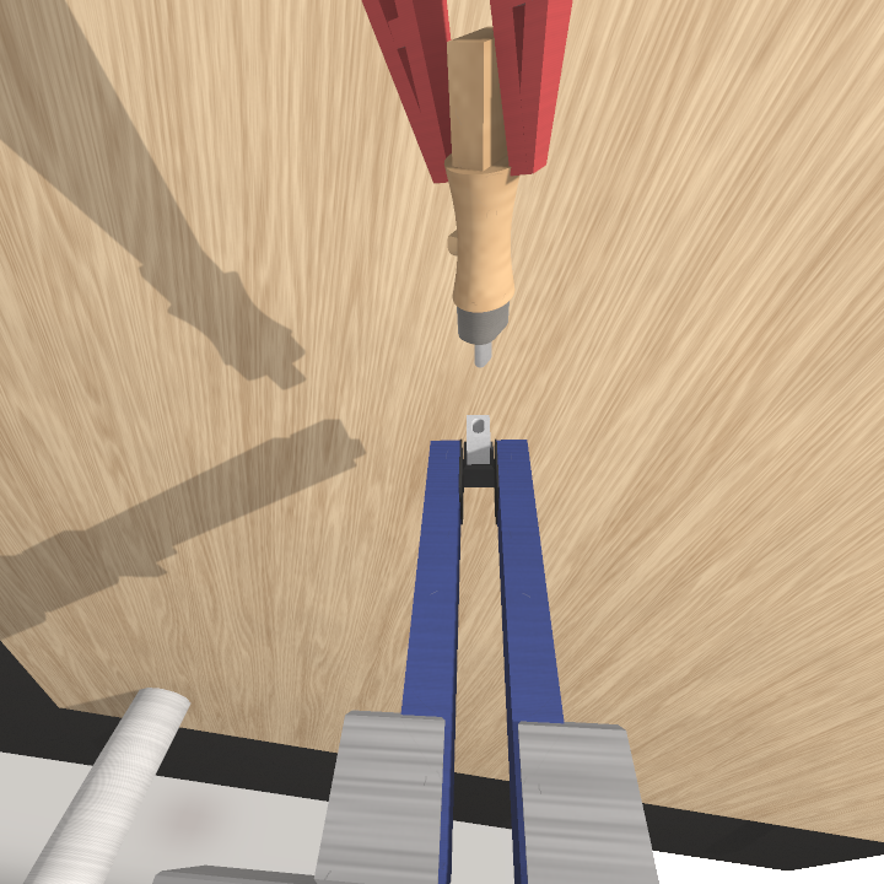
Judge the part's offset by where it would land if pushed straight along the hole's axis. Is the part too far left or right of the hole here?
right

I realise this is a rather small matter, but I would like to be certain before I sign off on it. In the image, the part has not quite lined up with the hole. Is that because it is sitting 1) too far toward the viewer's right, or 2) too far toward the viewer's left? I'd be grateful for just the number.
1

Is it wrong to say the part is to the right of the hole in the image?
No

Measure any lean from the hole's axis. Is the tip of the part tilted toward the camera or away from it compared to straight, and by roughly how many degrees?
Away from the camera, 10°

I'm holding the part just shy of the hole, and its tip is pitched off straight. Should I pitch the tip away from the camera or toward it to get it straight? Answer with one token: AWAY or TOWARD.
TOWARD

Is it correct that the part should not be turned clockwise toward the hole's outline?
Yes

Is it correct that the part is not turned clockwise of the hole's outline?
No
